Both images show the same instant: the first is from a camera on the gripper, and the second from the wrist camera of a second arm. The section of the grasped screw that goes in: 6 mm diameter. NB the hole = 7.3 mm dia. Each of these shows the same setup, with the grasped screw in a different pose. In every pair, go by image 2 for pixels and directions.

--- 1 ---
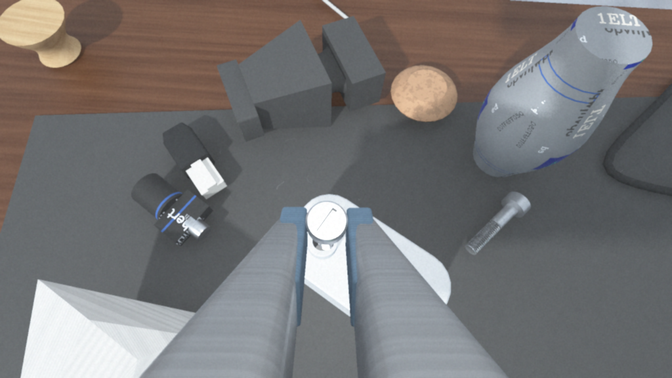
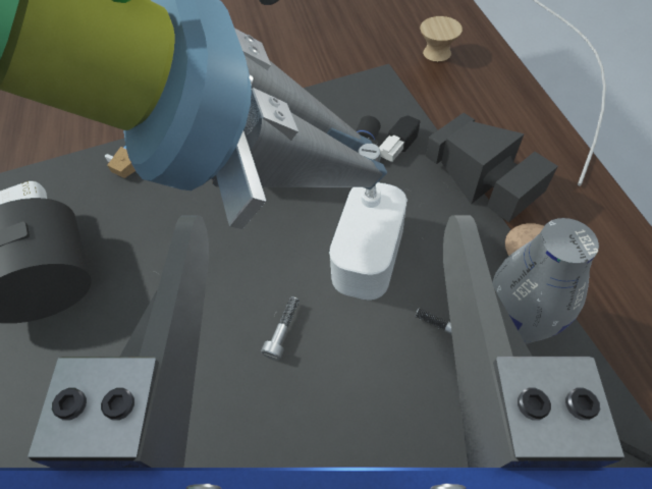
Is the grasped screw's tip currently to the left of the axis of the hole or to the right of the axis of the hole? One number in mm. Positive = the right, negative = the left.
0
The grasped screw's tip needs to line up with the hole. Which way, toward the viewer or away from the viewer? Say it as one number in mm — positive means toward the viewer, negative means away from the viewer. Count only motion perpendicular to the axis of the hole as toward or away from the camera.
-2
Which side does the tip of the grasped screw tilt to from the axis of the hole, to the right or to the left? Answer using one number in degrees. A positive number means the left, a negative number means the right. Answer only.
-3.3
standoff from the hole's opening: 1 mm

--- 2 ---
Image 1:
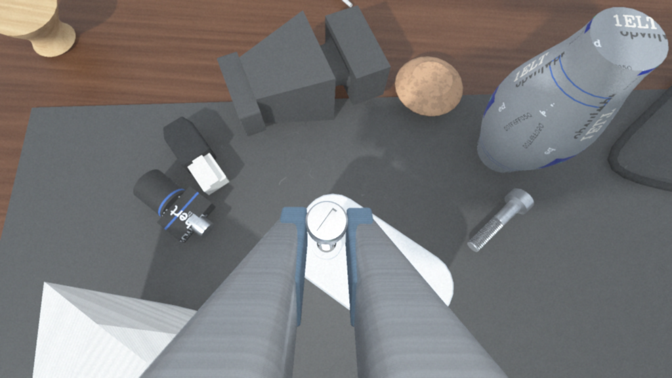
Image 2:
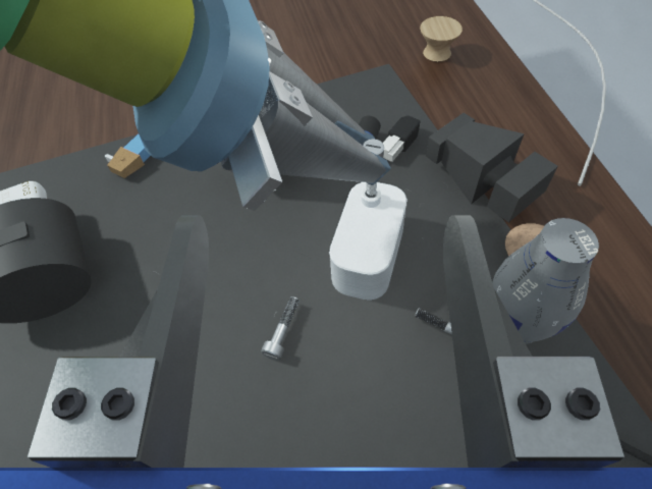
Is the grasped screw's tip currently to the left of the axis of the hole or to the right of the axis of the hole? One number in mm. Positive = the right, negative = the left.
0
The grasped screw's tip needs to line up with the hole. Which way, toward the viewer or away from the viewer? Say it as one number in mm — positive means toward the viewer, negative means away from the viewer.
0
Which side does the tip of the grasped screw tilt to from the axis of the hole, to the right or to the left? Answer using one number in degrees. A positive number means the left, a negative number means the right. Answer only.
0.0
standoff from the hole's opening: 2 mm

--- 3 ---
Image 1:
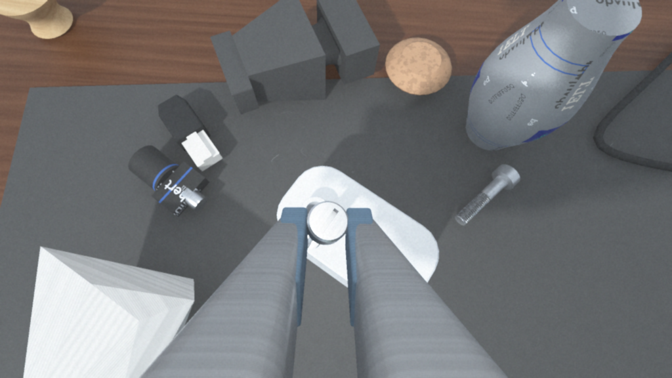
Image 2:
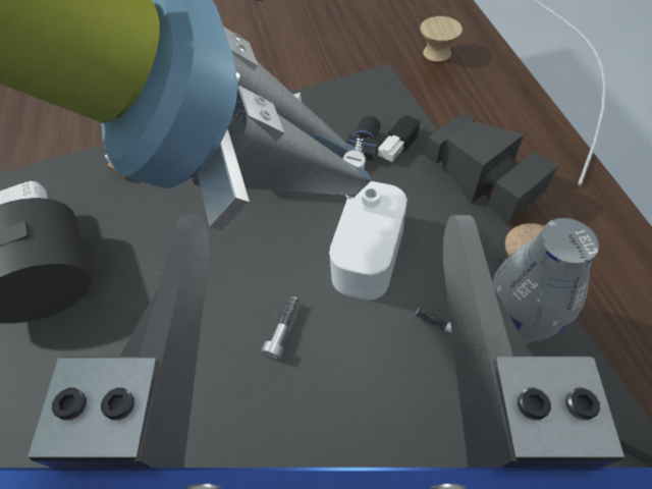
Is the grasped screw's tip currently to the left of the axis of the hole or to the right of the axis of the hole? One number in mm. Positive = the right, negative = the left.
-11
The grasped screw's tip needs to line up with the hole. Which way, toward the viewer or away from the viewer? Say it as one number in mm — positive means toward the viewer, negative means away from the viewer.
-3
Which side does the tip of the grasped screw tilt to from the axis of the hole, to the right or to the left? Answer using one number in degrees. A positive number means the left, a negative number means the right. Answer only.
+2.9
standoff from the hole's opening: 2 mm

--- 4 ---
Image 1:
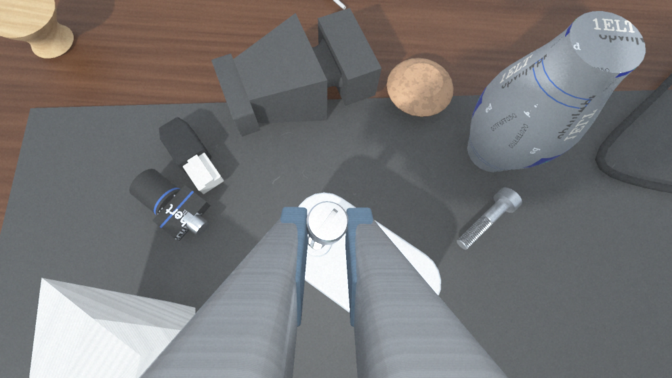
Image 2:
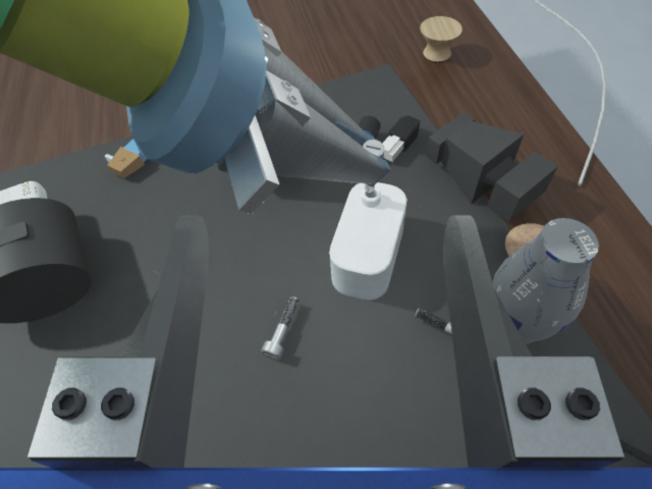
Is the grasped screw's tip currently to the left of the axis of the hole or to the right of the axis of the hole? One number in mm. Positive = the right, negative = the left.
-1
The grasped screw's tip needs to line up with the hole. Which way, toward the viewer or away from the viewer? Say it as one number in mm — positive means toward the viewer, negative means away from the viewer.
-1
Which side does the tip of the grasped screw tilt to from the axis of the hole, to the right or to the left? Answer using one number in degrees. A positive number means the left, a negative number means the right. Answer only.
+1.8
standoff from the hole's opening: 5 mm

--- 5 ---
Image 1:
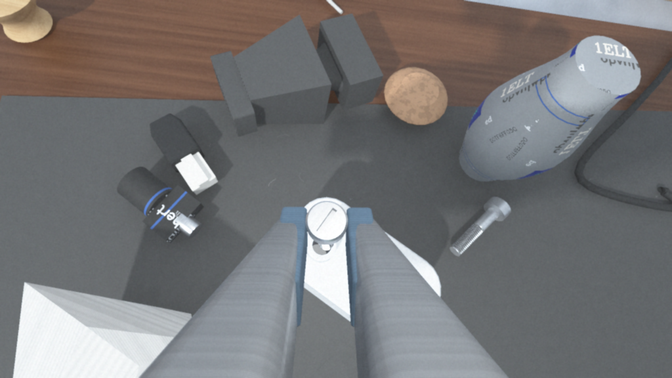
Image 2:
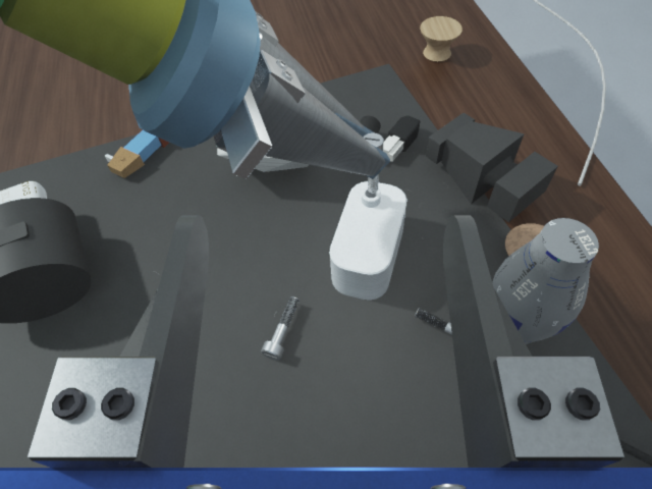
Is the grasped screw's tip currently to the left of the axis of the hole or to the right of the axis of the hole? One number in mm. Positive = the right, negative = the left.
+1
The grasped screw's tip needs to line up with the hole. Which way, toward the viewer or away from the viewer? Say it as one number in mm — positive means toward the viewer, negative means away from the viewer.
-1
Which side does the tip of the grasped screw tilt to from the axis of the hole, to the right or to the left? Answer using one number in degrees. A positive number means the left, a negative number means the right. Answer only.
-2.6
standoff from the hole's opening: 4 mm
